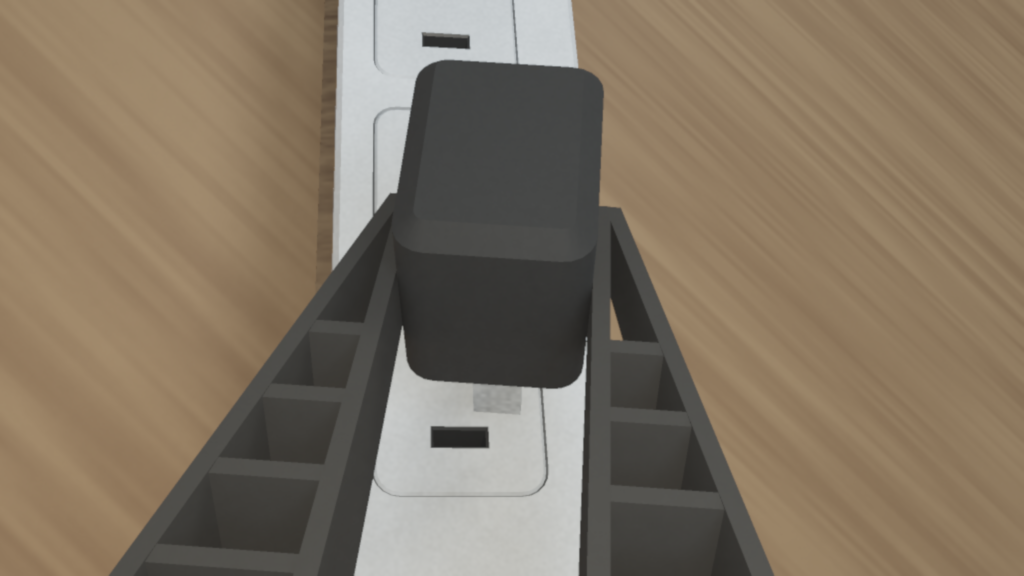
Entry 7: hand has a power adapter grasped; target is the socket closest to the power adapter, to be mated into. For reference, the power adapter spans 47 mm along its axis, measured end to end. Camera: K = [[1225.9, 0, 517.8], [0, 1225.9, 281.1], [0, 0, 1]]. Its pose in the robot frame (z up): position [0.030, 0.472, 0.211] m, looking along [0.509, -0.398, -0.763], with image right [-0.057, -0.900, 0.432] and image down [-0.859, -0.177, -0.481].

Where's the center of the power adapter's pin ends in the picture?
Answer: (501, 369)
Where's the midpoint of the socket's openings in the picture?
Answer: (458, 395)
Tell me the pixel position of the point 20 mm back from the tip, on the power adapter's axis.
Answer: (501, 285)
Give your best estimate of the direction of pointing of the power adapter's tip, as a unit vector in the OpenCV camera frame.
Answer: [-0.01, 0.58, 0.81]
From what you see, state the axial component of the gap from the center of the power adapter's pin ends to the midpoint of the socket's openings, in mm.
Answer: 5.0
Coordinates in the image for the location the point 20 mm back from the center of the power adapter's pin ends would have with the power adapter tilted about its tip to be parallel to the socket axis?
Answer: (522, 296)
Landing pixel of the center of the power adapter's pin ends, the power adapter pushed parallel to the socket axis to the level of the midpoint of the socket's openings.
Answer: (496, 385)
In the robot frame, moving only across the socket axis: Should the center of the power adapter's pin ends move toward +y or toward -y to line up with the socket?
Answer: +y
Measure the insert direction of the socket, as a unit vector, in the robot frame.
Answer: [0.00, -0.30, -0.96]
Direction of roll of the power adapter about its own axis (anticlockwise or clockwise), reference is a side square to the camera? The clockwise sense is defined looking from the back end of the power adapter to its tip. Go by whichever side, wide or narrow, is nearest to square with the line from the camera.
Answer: clockwise
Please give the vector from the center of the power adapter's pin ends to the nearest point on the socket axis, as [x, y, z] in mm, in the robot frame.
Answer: [-1.6, 5.2, -1.6]
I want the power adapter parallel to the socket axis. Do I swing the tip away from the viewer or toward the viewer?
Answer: away
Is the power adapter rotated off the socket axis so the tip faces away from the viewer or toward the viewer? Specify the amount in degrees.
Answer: 3 degrees toward
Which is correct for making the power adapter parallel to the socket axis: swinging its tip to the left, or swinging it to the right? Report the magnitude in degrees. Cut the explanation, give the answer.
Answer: 8 degrees left
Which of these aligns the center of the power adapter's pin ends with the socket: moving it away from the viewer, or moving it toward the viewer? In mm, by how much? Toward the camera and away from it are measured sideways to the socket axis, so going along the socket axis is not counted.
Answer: 3.0 mm toward
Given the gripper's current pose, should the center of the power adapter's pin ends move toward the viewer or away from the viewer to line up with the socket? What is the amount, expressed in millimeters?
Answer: 3.0 mm toward
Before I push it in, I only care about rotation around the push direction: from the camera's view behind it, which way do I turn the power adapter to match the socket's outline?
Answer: Counterclockwise
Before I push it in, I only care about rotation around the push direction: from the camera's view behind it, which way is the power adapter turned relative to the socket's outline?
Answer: Clockwise
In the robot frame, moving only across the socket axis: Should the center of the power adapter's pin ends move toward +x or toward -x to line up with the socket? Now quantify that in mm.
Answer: 1.6 mm -x
